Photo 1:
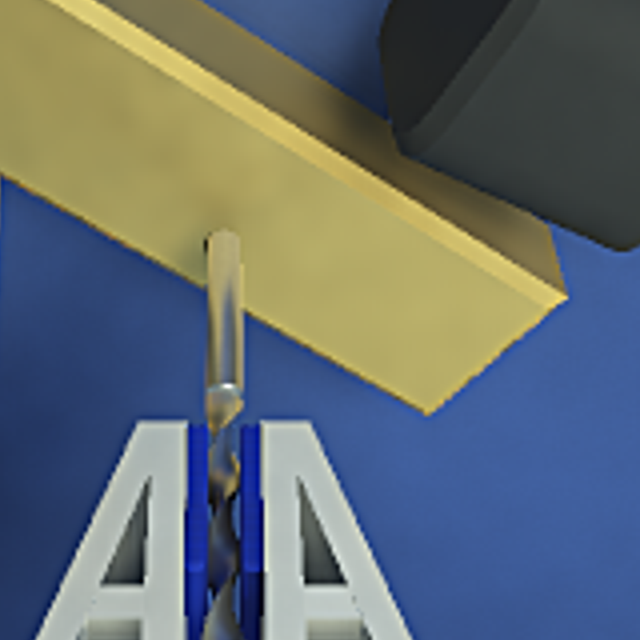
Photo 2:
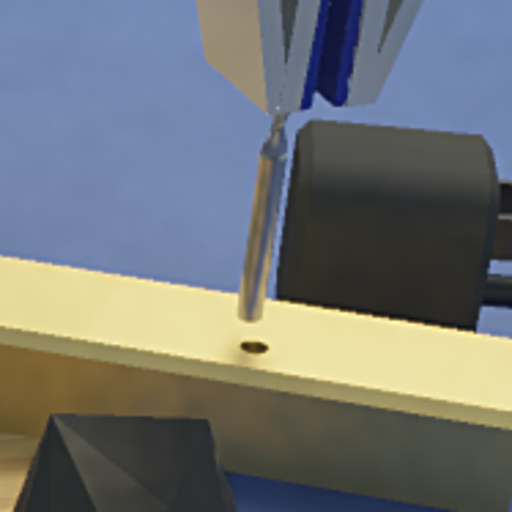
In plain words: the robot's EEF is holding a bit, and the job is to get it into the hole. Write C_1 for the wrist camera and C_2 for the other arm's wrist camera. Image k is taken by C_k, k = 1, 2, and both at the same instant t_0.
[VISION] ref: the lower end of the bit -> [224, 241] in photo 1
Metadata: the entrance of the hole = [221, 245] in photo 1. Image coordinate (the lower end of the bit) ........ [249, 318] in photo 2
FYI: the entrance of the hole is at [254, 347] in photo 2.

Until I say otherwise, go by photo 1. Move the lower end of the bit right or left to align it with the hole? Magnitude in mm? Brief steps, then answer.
Leading end at [224, 241], hole at [221, 245]
Gap along the axis ≈ 2.8 mm
Pushed straight in, it lands at [224, 224]
Its miss has a component of 2.5 px right
Scale that way ≈ 9.16 px/mm
Offset = 2.5 / 9.16 = 0.3 mm
Answer: 0.3 mm left
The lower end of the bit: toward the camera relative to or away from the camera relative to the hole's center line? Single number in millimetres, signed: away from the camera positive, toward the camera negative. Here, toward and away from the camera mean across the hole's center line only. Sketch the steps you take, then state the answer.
Photo 1: leading end at [224, 241], hole at [221, 245]
Photo 2: leading end at [249, 318], hole at [254, 347]
Let g be the gap along the axis, d the offset away from photo 1's camera, and s the offset to the right in photo 1
s ≈ 0.3 mm
In photo 1 it looks -0.5 mm out along the axis: 0.63 g + 0.77 d = -0.5
In photo 2 it looks 3.7 mm out along the axis: 0.89 g - 0.38 d + 0.23 s = 3.7
Solving: g = 2.8 mm, d = -3.0 mm
Answer: -3.0
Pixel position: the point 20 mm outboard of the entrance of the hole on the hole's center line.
[221, 372]
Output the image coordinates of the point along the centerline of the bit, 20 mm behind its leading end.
[224, 374]
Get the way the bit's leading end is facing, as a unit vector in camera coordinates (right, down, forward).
[0.00, -0.62, 0.78]
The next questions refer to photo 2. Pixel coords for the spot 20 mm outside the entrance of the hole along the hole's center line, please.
[274, 205]
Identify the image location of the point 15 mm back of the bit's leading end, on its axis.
[264, 213]
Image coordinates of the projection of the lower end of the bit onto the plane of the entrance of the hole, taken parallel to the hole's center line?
[246, 337]
